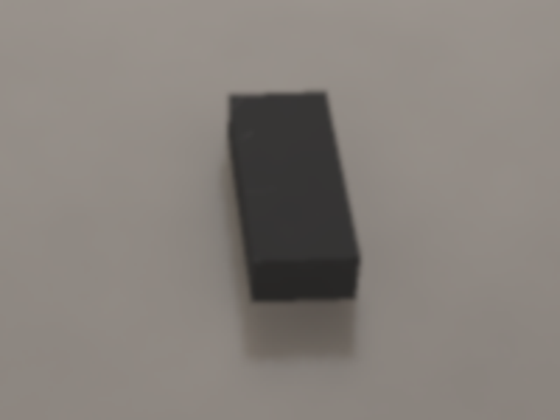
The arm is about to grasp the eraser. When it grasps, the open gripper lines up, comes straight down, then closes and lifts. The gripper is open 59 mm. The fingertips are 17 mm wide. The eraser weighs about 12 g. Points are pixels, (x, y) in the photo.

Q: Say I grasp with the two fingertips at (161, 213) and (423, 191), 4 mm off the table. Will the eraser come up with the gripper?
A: Yes.
